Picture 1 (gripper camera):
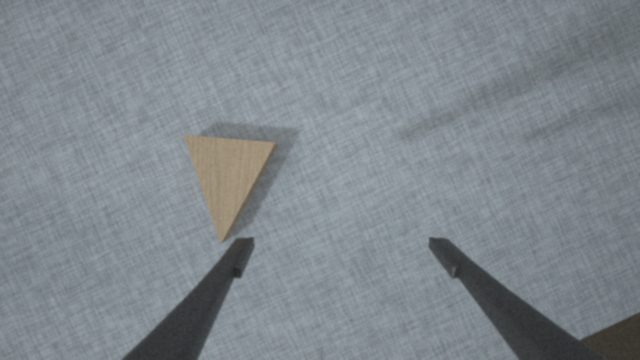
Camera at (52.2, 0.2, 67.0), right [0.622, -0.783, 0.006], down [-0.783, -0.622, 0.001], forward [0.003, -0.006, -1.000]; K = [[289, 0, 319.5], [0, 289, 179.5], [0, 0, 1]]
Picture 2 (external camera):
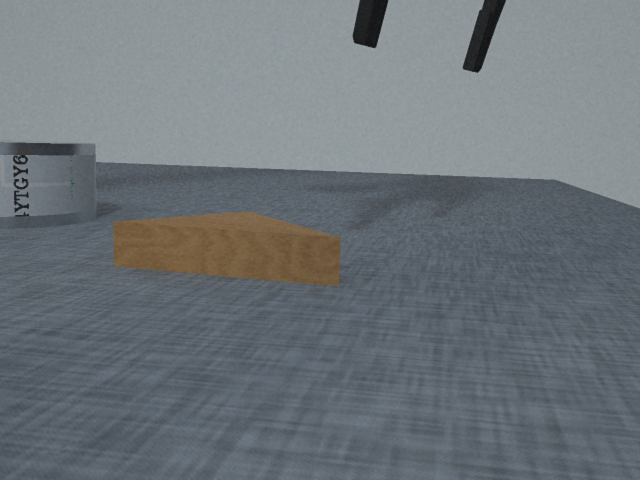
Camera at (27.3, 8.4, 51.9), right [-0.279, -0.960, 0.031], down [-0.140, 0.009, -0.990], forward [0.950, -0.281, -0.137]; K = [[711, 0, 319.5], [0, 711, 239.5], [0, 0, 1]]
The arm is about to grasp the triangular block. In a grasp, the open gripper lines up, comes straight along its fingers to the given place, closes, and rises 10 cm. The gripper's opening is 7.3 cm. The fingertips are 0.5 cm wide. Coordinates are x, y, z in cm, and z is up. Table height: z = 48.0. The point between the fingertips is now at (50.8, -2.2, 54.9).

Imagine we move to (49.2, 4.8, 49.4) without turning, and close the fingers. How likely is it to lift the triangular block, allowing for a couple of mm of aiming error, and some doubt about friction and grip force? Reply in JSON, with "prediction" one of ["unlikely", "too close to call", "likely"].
{"prediction": "too close to call"}
